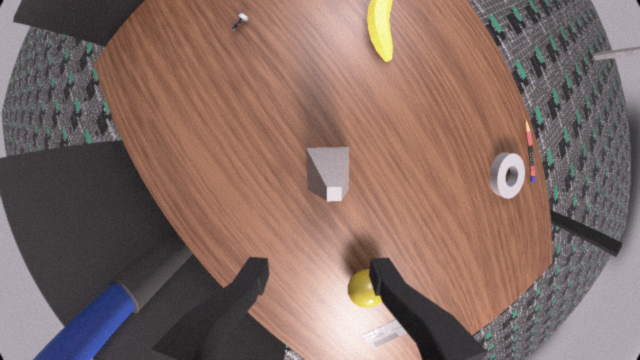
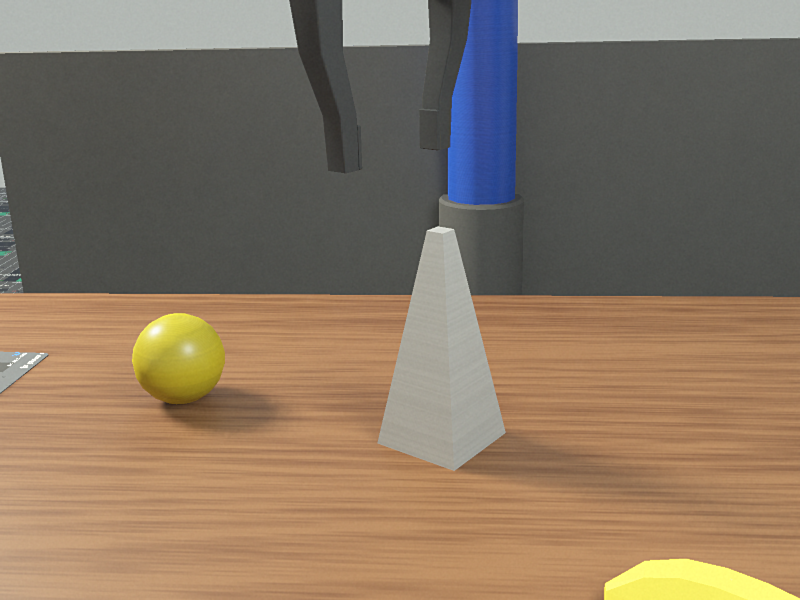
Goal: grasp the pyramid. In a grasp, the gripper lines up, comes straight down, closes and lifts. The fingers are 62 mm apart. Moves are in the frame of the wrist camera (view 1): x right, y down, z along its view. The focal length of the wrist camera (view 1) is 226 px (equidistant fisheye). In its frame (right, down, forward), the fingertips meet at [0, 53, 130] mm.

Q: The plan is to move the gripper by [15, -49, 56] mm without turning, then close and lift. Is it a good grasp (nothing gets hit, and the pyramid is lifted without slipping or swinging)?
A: Yes

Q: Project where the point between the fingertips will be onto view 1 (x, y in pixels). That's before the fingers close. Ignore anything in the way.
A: [337, 185]

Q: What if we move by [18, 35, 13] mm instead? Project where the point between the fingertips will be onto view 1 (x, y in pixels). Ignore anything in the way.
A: [345, 304]

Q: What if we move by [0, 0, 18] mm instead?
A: [319, 258]

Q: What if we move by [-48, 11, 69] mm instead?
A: [267, 249]

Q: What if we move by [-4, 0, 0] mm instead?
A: [313, 268]

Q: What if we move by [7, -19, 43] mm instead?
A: [328, 223]

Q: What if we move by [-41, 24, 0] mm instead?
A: [256, 297]

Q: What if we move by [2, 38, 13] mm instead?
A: [321, 309]

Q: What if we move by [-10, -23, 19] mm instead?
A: [303, 224]
